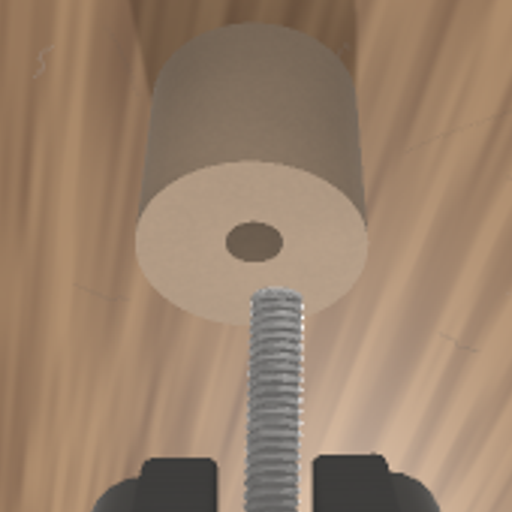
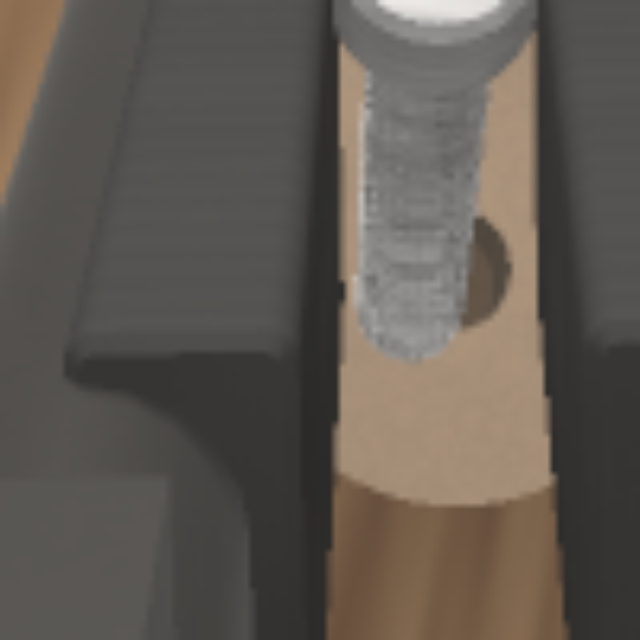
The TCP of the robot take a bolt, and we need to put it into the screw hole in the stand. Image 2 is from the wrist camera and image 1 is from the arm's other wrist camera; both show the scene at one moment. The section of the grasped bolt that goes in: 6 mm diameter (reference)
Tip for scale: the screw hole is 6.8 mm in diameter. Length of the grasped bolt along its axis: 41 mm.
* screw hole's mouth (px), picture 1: [254, 242]
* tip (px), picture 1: [277, 296]
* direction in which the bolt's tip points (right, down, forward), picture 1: [0.02, -0.89, 0.46]
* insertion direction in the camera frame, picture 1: [0.00, -0.68, 0.73]
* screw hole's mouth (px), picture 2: [453, 269]
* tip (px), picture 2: [409, 309]
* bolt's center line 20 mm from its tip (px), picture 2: [422, 149]
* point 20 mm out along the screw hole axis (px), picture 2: [463, 252]
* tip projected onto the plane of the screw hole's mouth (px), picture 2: [407, 314]
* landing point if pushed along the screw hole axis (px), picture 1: [277, 227]

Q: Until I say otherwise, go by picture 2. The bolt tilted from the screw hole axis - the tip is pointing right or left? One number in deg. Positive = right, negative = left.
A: -1.1

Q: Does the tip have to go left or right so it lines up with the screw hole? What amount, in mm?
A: 2.7 mm right

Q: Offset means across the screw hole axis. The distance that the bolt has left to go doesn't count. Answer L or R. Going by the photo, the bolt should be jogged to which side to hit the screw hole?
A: R

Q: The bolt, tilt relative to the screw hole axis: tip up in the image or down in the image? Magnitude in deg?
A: 20.0° down

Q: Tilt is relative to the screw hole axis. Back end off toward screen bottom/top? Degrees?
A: Toward screen top, 20.0°

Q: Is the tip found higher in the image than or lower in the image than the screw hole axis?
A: lower
